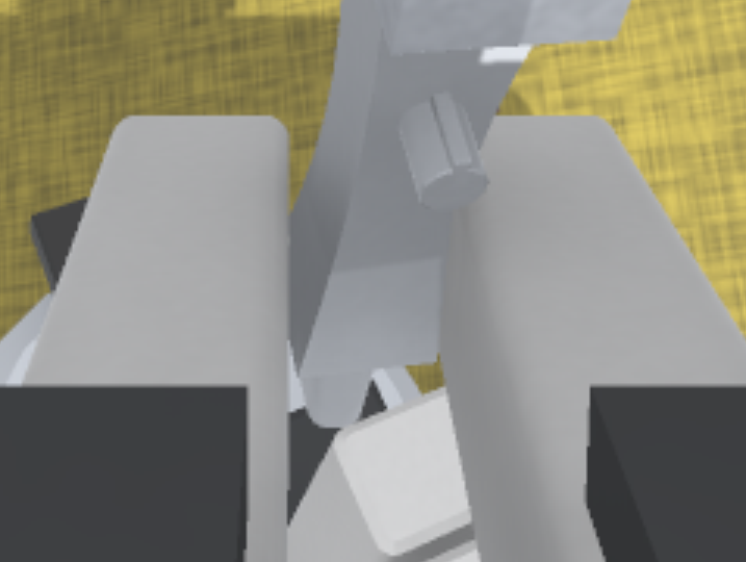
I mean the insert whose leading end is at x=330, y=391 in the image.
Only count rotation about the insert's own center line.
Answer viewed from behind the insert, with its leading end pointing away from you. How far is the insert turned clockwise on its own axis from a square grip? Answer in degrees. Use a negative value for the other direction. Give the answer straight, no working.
-10
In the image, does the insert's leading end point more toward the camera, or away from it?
Away
